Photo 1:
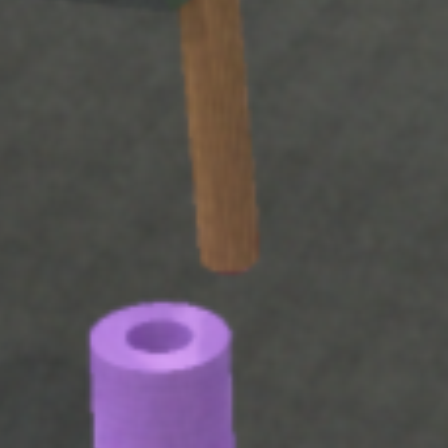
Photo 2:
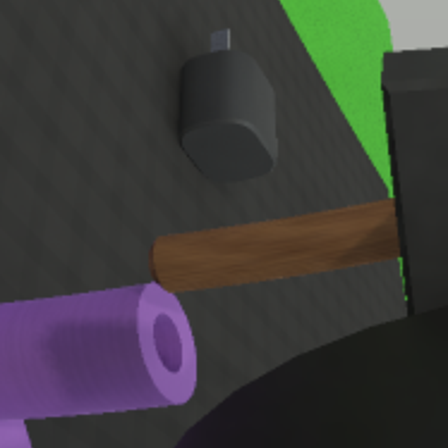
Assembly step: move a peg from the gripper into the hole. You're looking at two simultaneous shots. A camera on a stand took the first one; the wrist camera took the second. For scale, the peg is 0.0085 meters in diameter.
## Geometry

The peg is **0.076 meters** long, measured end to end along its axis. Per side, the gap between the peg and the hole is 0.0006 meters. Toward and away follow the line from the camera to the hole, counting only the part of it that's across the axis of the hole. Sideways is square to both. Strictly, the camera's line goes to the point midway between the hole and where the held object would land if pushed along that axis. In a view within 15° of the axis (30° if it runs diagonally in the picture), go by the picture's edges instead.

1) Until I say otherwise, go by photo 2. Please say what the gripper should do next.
Swing the peg's back end 3.0° up in the image and 2.1° toward the camera, pivoting on its tip. Move the peg 12 mm down in the image and 9 mm away from the camera. Then guide it straight in.
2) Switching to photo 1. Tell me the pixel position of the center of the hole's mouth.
(159, 336)
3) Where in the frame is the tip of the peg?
(231, 265)
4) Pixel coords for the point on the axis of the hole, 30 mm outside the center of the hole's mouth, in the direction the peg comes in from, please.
(151, 143)
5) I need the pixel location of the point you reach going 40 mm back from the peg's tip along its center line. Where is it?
(209, 12)
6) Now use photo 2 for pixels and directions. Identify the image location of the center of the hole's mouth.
(168, 343)
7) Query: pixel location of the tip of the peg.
(156, 265)
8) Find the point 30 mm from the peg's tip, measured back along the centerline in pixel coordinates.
(362, 234)
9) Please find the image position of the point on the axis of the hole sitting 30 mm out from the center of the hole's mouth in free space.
(360, 307)
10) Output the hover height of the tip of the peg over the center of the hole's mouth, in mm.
5 mm
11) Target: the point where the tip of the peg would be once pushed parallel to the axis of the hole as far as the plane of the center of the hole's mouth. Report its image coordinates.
(124, 271)
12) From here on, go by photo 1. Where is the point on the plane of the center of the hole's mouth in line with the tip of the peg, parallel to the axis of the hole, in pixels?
(232, 296)
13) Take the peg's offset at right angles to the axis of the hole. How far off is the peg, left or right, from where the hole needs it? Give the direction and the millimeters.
10 mm right
